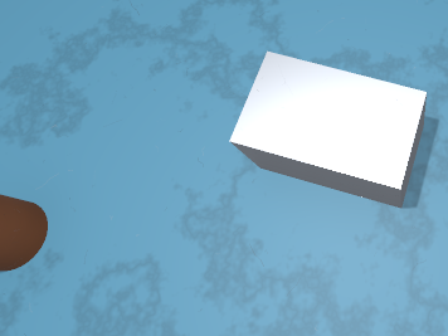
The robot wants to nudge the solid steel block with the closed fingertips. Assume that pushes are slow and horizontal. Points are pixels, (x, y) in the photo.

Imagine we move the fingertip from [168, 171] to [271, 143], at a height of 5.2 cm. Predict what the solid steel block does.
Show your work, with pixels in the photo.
In the photo, it goes mostly right.
The center of mass is at [337, 133]. Projected to the push's height, it's at [334, 127].
The push's line passes through the center of mass.
Pushing right, through the center of mass, slides it with almost no turn.
Answer: It slides along with almost no turn.
